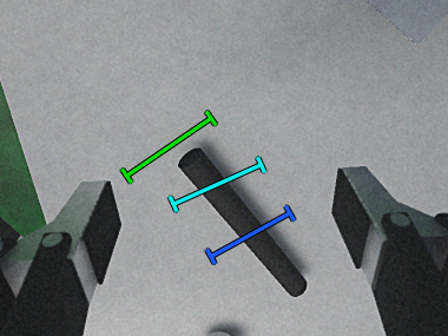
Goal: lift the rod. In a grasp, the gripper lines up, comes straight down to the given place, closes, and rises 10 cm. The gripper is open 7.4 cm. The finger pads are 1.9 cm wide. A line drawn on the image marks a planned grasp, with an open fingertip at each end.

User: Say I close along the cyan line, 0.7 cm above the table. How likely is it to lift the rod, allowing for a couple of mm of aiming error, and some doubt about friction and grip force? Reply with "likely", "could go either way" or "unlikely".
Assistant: likely
